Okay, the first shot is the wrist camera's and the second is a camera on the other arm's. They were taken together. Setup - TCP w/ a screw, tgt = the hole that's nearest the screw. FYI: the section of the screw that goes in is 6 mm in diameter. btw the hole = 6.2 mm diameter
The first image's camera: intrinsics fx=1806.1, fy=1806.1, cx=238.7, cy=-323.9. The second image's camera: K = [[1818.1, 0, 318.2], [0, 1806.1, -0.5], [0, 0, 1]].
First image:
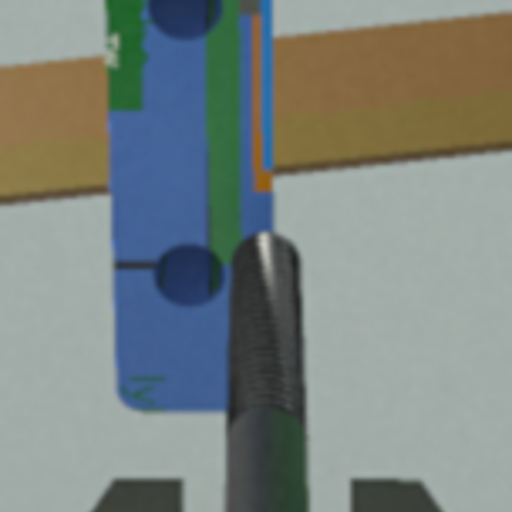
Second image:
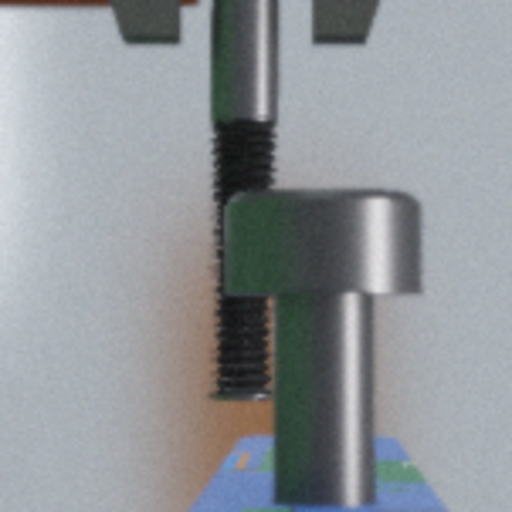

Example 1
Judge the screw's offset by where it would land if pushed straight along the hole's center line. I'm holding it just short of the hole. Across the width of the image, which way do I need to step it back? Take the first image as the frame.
To the left.
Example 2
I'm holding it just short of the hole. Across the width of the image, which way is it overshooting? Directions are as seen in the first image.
To the right.
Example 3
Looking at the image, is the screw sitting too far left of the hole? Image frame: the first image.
No
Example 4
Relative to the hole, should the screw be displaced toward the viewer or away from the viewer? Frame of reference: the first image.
Away from the viewer
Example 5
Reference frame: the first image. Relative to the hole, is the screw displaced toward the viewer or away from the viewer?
Toward the viewer
